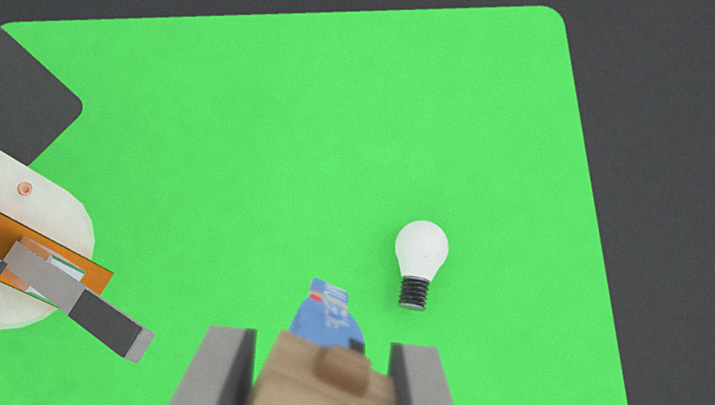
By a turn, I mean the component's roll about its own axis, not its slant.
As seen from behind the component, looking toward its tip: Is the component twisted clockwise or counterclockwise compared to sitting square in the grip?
clockwise
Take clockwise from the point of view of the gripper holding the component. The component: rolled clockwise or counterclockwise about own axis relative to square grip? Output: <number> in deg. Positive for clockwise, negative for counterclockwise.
19.7
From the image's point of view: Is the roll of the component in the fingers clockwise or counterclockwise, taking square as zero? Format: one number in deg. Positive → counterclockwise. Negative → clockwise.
-19.7
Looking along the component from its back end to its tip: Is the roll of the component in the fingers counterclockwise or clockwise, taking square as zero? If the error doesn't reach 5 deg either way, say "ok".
clockwise
